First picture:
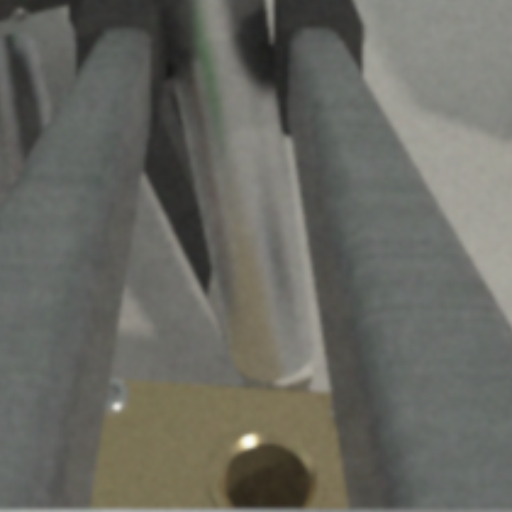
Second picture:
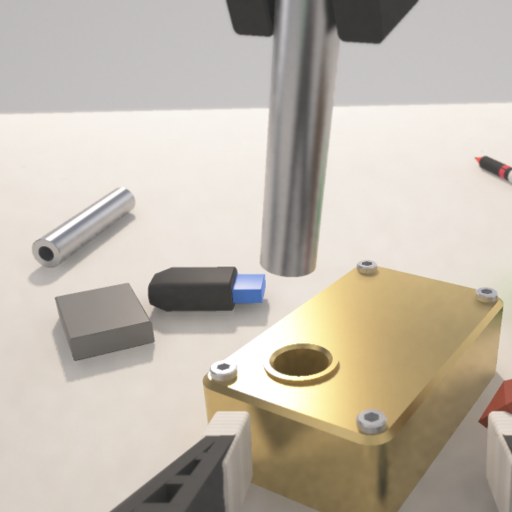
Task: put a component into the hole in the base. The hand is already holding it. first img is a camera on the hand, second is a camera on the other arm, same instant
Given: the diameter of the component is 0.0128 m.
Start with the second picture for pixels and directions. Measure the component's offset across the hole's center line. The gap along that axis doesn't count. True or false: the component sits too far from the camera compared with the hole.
False
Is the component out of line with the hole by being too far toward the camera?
Yes
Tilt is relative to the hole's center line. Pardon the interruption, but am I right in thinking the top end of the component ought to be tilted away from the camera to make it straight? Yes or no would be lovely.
Yes
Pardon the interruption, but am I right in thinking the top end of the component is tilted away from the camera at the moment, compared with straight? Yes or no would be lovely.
No
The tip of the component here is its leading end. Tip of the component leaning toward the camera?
No
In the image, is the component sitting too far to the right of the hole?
No
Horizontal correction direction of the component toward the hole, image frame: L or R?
R
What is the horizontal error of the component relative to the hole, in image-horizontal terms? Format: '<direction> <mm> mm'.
left 2.0 mm
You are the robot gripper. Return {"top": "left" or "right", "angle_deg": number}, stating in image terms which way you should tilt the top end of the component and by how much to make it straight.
{"top": "left", "angle_deg": 7}
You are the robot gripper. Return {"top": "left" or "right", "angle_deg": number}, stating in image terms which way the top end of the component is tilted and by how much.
{"top": "right", "angle_deg": 7}
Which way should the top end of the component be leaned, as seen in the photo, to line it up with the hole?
Left
